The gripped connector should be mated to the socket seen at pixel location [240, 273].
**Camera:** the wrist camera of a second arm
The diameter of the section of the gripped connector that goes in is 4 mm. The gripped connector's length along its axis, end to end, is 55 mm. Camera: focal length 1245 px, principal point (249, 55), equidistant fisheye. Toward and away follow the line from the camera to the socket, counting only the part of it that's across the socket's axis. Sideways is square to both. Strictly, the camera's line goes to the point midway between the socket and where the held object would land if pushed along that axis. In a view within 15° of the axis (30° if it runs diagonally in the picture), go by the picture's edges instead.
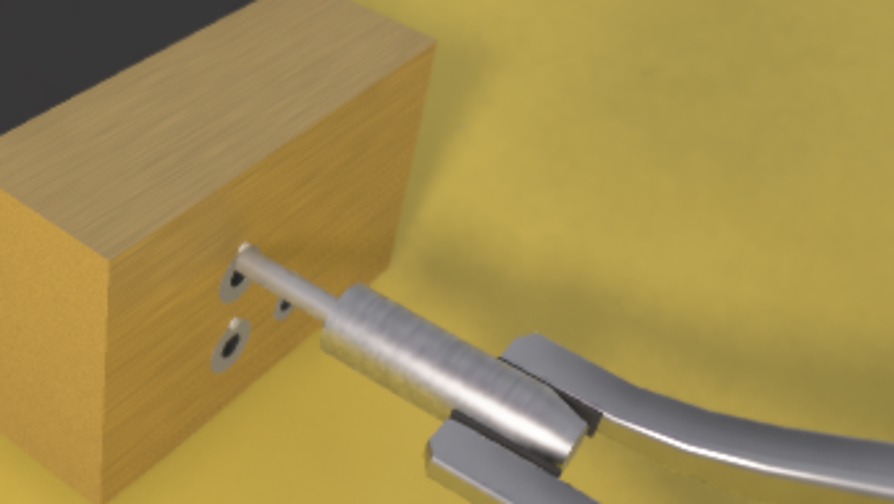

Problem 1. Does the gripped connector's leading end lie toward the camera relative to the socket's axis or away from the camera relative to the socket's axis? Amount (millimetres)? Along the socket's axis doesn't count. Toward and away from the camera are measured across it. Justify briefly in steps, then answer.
Leading end at (240, 257), socket at (240, 273)
Gap along the axis ≈ 1.5 mm
Pushed straight in, it lands at (233, 252)
Its miss has a component of 17.0 px toward the camera
Scale that way ≈ 2.91 px/mm
Offset = 17.0 / 2.91 = 5.8 mm
So: toward, 5.8 mm

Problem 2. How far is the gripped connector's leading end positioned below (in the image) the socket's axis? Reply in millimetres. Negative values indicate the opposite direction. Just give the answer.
-2.1
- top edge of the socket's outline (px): (247, 261)
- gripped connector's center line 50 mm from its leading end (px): (542, 430)
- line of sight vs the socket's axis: 65°
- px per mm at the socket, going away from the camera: 2.8
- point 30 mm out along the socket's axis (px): (407, 373)
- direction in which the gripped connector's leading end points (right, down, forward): [-0.78, -0.39, 0.48]
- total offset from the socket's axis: 6.2 mm
